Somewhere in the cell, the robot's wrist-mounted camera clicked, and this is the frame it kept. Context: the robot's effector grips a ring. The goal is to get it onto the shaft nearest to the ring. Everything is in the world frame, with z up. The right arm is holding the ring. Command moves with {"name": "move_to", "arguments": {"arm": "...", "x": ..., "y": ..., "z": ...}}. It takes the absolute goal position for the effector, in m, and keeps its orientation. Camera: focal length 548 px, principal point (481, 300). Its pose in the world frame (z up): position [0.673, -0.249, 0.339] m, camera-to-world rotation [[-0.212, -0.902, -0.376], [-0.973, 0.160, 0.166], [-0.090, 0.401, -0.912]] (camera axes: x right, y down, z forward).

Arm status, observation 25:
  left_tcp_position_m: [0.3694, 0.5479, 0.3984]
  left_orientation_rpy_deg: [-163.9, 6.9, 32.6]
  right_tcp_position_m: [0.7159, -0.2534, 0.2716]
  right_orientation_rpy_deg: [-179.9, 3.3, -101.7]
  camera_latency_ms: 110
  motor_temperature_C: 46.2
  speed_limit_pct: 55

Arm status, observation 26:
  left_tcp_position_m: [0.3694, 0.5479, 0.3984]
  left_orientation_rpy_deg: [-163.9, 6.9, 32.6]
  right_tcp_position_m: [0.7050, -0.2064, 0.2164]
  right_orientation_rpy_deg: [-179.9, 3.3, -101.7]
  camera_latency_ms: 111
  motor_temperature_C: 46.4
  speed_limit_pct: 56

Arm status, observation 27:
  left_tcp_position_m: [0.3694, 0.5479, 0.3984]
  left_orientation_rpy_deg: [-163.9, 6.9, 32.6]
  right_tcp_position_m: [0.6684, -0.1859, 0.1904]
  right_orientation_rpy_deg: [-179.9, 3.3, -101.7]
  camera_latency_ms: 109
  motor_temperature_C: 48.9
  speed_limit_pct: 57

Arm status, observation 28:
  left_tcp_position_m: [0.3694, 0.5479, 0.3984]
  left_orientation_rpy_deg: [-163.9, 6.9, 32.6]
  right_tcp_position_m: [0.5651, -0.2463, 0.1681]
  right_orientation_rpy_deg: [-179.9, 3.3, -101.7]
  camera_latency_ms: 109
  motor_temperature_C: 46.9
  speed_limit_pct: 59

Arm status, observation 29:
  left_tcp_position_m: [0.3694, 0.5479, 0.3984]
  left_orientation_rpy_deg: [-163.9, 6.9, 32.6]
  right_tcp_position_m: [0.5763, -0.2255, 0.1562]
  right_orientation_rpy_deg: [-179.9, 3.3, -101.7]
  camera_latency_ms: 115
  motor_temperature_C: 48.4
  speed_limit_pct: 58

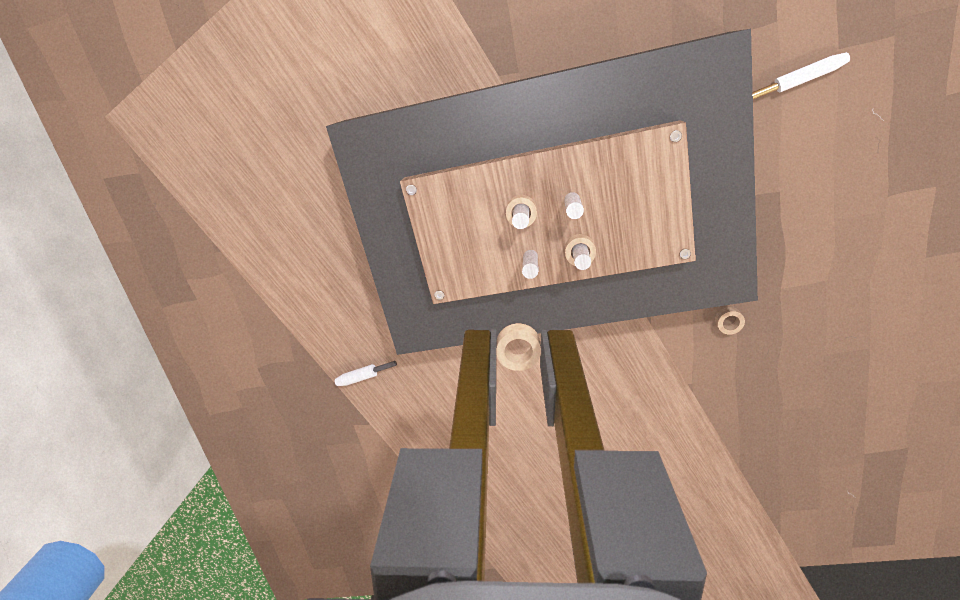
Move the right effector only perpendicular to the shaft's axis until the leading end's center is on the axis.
{"name": "move_to", "arguments": {"arm": "right", "x": 0.5728, "y": -0.2288, "z": 0.1562}}
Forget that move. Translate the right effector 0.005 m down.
{"name": "move_to", "arguments": {"arm": "right", "x": 0.5763, "y": -0.2255, "z": 0.1512}}
